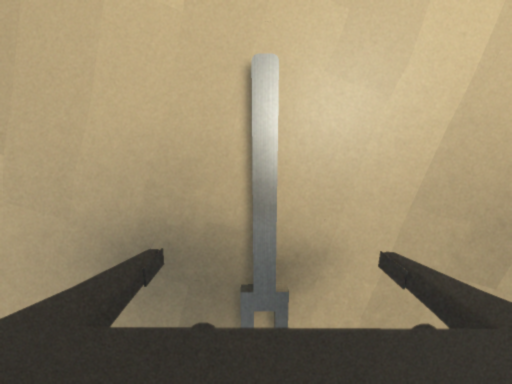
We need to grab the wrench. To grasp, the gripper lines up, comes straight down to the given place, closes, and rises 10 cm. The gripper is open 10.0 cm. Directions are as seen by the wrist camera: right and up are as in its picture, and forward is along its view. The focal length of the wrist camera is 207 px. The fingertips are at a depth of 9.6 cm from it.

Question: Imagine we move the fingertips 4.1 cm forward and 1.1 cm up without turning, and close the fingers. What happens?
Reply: It's held firmly, and lifts cleanly.
